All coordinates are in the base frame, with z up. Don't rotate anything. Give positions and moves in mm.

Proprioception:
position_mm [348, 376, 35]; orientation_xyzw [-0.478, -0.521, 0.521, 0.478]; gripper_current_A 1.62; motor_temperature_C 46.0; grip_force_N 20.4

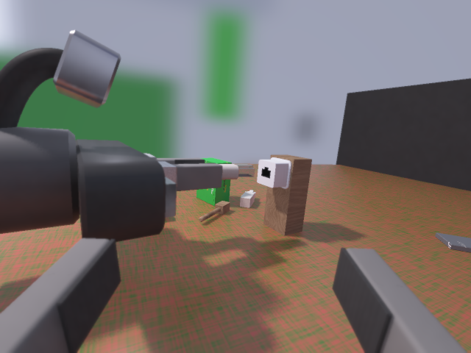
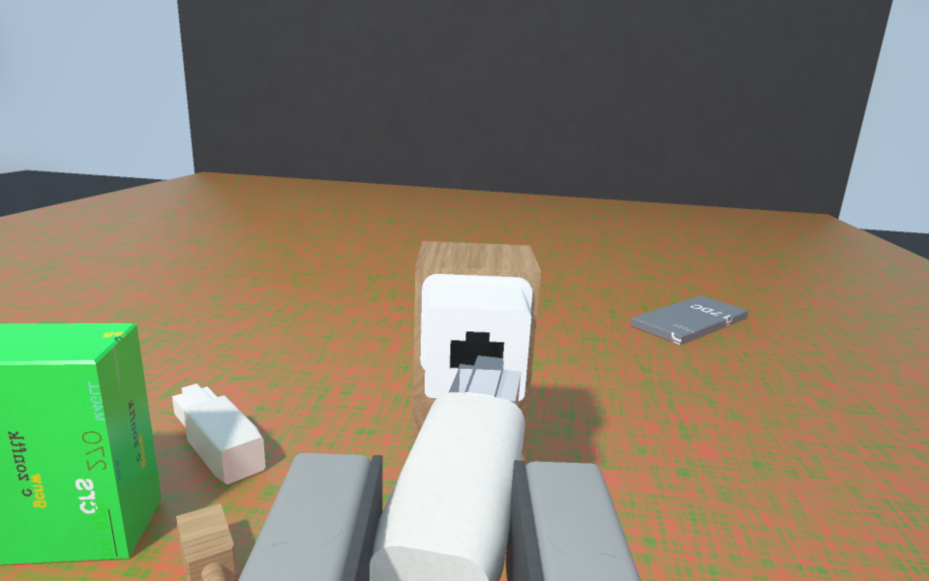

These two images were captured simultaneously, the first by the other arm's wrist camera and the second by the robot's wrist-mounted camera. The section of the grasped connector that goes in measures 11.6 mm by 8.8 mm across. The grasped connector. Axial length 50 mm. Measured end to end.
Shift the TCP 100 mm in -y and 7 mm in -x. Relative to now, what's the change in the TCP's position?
[-7, -100, 0]
